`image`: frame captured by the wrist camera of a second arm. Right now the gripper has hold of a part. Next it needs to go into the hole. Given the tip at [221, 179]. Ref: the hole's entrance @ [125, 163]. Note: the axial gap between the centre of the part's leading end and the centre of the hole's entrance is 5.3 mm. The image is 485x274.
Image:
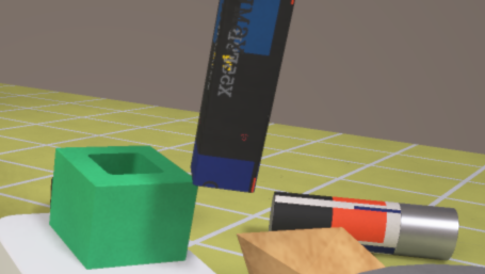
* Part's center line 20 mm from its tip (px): [235, 103]
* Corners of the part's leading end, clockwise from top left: [189, 166], [247, 173], [254, 193], [192, 185]
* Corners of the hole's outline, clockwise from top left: [85, 154], [139, 152], [166, 172], [109, 175]
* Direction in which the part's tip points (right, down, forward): [-0.11, 0.90, 0.42]
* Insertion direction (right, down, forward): [-0.11, 0.90, 0.43]
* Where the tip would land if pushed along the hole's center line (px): [217, 198]
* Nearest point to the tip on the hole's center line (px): [127, 145]
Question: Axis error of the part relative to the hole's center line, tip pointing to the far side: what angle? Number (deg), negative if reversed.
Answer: -0.3
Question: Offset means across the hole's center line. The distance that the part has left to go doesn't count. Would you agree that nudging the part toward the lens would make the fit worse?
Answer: Yes
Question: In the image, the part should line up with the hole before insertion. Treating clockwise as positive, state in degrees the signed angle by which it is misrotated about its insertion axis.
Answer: +26.4°
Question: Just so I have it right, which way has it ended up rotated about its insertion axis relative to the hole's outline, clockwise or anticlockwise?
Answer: Clockwise
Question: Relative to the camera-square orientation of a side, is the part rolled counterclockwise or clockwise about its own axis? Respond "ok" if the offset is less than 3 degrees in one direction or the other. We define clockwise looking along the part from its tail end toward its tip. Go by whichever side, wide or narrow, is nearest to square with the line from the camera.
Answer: Counterclockwise
